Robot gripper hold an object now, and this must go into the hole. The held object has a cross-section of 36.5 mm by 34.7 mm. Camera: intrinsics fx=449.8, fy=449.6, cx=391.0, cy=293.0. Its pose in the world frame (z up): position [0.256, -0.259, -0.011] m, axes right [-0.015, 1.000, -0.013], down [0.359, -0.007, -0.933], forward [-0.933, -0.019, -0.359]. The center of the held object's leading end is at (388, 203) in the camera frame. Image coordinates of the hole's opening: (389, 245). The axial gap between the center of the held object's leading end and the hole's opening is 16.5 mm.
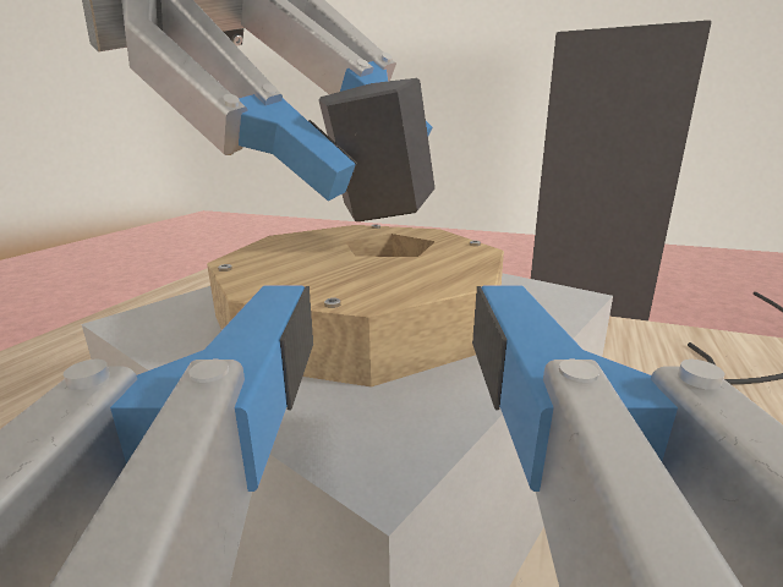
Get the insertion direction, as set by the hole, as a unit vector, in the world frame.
[0.00, 0.00, -1.00]
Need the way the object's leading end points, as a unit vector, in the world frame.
[-0.17, 0.17, -0.97]
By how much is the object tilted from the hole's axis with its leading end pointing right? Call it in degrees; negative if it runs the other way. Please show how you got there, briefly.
Leading end at (388, 203)
30 mm back along its center line: (372, 122)
If it were straight, that would be at (387, 119)
The difference has a component of 14.5 px left
At about 2.82 px/mm, that's 14.5 / 2.82 = 5.1 mm
Its top leans asin(5.1 / 30) = 10° that way, so its leading end points right
=> 10
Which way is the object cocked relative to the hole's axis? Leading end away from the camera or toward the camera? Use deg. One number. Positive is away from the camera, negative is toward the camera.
9
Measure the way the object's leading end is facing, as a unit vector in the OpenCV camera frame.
[0.18, 0.85, 0.50]
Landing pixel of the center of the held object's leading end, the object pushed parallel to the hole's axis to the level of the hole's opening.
(389, 245)
